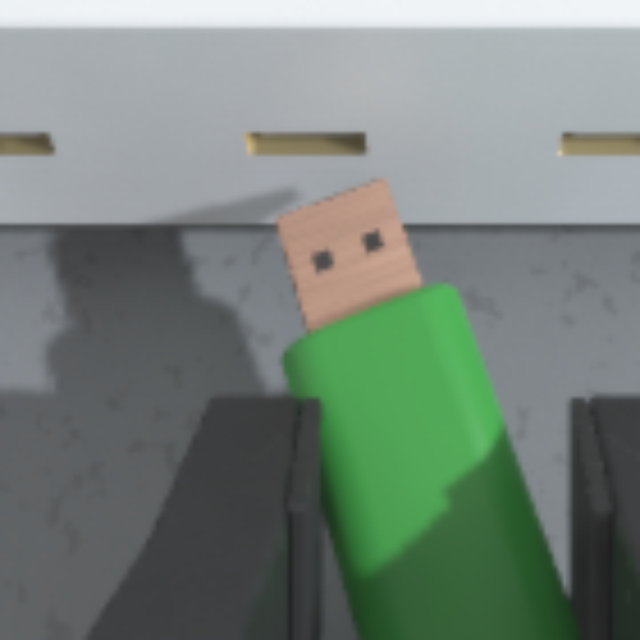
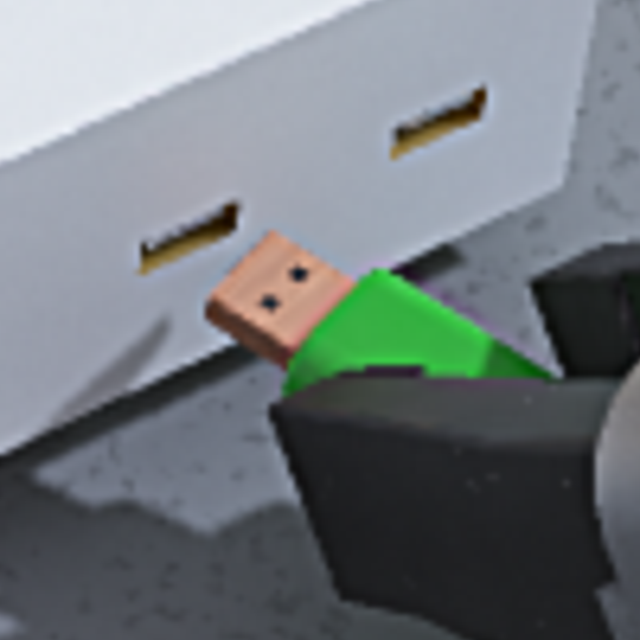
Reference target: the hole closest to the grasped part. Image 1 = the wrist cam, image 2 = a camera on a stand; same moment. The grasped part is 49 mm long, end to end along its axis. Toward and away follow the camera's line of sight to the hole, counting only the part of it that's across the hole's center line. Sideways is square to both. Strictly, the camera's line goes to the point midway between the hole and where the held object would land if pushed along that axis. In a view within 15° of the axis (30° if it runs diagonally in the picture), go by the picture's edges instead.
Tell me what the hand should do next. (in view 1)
Swing the grasped part's back end 21 degrees left and 5 degrees closer to the camera, pivoting on its tip. Move the grasped part 3 mm left and 2 mm closer to the camera. Then guide it straight in.
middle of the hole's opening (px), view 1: [306, 143]
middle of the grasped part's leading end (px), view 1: [330, 202]
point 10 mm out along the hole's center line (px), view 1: [300, 239]
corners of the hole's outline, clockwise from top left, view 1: [244, 131], [366, 131], [367, 154], [248, 154]
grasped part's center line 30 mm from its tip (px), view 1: [433, 523]
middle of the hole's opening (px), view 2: [189, 237]
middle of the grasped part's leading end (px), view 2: [237, 273]
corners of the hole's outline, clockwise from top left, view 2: [140, 243], [239, 198], [236, 232], [138, 277]
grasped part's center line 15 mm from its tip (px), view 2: [353, 347]
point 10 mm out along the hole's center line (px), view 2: [243, 295]
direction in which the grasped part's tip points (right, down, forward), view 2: [-0.78, -0.53, 0.35]
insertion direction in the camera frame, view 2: [-0.51, -0.64, 0.58]
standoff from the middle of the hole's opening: 5 mm
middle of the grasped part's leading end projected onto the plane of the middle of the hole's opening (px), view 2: [209, 243]
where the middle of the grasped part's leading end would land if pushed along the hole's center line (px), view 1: [332, 153]
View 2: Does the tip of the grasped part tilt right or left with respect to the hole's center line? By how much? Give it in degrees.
left, 14 degrees
